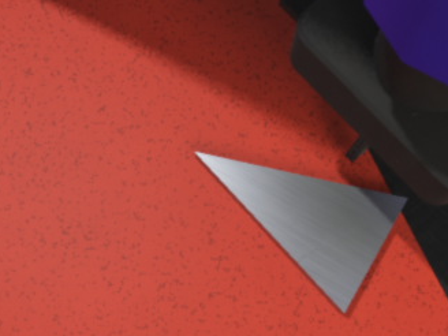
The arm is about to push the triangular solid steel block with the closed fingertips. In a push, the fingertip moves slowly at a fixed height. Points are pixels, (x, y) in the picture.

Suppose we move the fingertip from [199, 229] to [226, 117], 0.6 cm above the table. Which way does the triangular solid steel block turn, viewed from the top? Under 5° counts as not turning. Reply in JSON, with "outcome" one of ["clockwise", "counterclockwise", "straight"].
{"outcome": "clockwise"}
